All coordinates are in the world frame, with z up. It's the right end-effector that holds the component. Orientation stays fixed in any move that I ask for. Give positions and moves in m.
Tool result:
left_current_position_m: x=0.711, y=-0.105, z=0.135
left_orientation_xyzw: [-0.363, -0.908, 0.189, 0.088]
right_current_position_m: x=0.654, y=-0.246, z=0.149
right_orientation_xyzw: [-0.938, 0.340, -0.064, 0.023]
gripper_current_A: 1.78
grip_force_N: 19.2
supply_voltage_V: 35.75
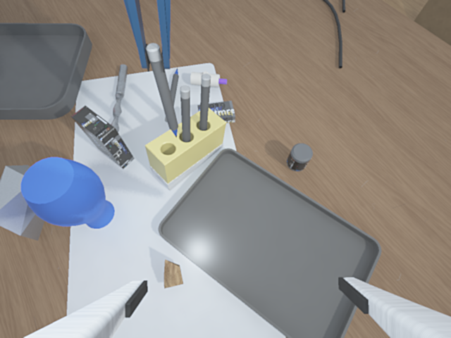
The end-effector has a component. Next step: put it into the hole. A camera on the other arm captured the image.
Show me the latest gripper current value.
1.78 A
